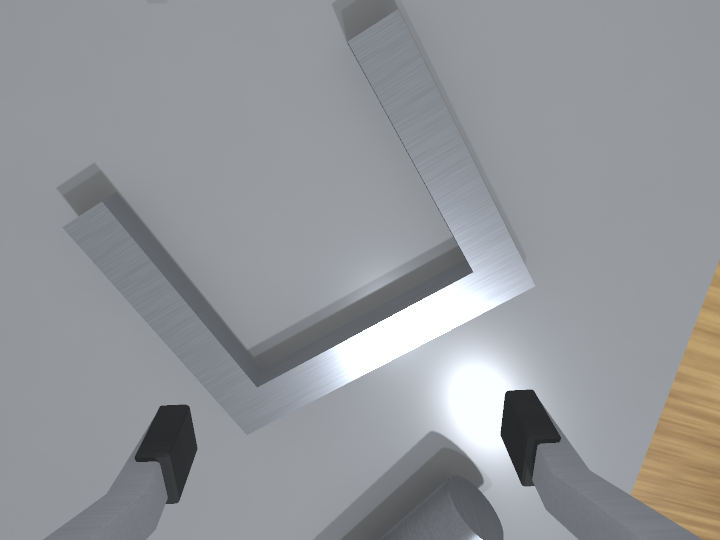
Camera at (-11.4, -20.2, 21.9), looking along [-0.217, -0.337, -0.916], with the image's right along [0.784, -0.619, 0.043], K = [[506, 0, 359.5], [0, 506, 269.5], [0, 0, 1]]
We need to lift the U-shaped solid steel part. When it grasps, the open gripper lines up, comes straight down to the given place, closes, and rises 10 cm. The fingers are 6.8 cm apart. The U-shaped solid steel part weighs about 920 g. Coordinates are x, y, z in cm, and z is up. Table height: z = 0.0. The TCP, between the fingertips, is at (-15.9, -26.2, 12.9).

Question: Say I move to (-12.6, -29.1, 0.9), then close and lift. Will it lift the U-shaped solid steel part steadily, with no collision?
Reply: No.
